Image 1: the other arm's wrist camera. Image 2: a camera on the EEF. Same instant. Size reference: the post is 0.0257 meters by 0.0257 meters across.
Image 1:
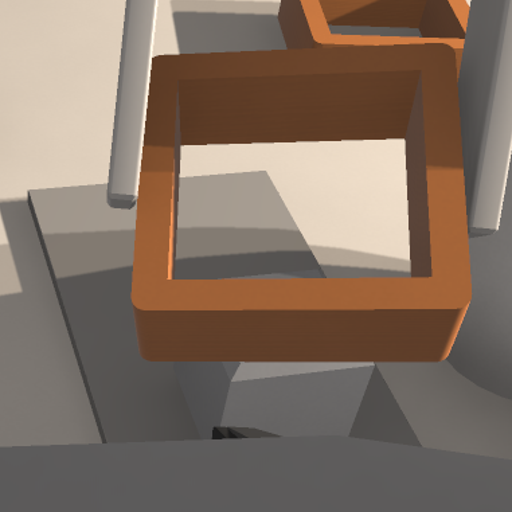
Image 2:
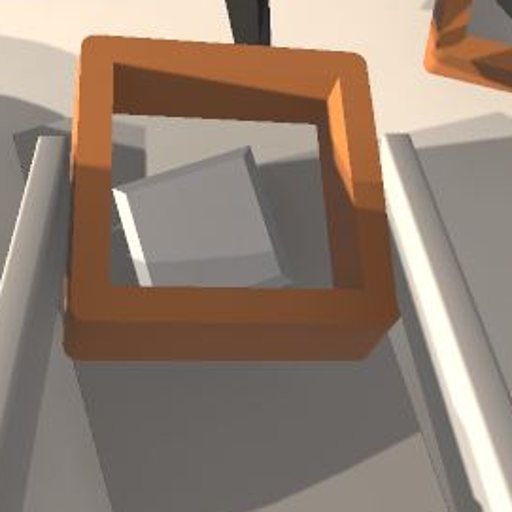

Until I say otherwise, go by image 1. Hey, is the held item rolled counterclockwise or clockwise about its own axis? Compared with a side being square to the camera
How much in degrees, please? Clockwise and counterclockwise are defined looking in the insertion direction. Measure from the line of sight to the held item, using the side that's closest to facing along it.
Counterclockwise, 5 degrees
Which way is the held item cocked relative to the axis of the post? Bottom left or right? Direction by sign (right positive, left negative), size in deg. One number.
5
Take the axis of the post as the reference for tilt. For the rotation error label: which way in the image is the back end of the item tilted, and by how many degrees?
Left, 5°
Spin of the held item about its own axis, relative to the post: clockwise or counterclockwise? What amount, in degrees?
Clockwise, 17 degrees
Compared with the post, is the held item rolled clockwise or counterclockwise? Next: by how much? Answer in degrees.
Clockwise, 17 degrees
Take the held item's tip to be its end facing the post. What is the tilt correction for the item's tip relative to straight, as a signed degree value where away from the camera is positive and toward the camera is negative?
-20°
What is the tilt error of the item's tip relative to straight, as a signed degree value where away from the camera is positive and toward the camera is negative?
+20°
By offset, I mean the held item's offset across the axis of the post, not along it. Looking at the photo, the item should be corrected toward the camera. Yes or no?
No
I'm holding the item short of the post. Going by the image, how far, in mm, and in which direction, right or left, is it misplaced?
1.7 mm, left
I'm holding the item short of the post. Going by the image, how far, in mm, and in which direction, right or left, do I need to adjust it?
1.7 mm, right
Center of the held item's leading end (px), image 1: (290, 234)
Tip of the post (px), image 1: (280, 314)
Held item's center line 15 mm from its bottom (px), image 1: (297, 173)
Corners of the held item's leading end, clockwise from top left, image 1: (152, 122), (435, 112), (450, 363), (137, 362)
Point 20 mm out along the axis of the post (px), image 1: (306, 217)
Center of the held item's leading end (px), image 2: (216, 217)
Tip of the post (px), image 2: (203, 234)
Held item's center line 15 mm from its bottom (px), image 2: (234, 172)
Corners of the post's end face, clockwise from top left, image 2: (125, 193), (243, 156), (281, 274), (160, 315)
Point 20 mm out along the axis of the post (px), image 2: (205, 219)
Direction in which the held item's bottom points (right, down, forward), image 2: [-0.23, 0.59, 0.77]
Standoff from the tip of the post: 17.0 mm
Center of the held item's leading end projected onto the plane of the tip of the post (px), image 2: (213, 229)
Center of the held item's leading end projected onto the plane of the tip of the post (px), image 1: (269, 315)
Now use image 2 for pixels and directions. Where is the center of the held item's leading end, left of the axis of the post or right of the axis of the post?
Right
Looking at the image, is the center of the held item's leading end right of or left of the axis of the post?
Right
